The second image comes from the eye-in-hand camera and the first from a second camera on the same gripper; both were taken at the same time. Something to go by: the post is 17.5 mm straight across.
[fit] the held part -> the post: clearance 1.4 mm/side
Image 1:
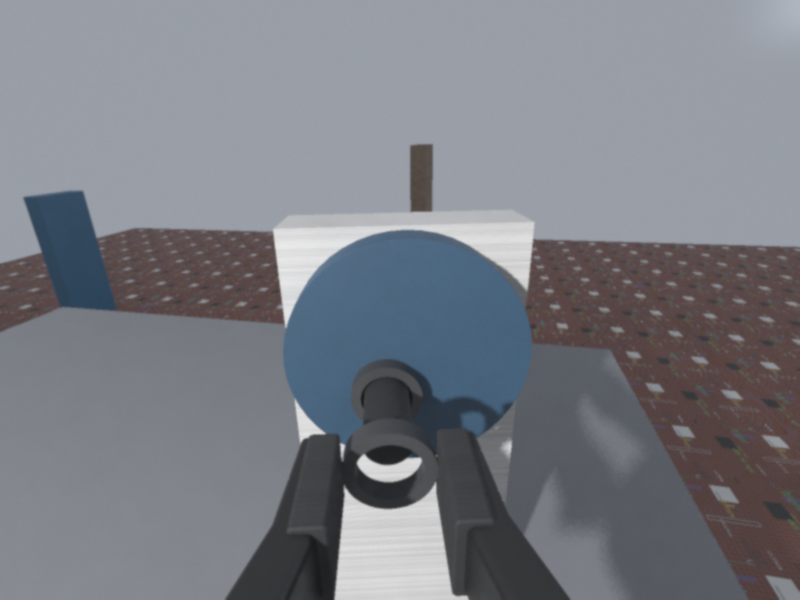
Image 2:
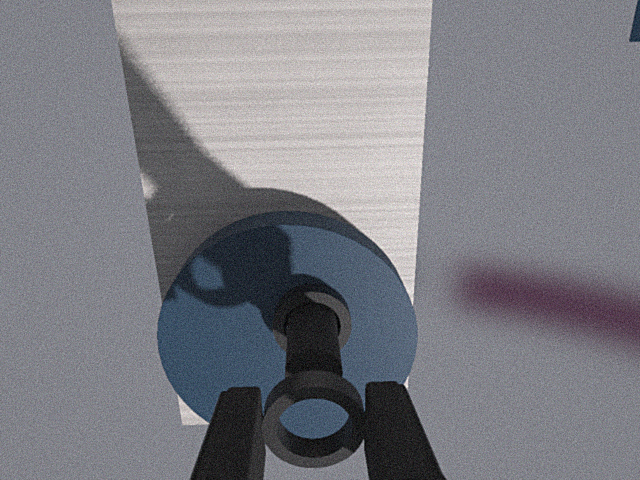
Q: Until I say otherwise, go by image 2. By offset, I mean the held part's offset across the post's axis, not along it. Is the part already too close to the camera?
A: No
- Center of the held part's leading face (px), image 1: (389, 455)
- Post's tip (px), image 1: (387, 444)
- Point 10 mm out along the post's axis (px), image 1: (388, 467)
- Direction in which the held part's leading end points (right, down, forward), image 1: [-0.03, -0.36, 0.93]
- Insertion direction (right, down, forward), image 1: [-0.03, -0.36, 0.93]
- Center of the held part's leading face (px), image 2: (313, 410)
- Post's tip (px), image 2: (313, 373)
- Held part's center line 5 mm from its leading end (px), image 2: (314, 423)
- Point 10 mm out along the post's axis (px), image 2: (314, 396)
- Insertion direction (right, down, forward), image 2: [-0.03, -0.36, 0.93]
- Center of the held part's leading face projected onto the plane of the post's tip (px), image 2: (313, 386)
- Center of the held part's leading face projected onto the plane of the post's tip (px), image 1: (388, 433)
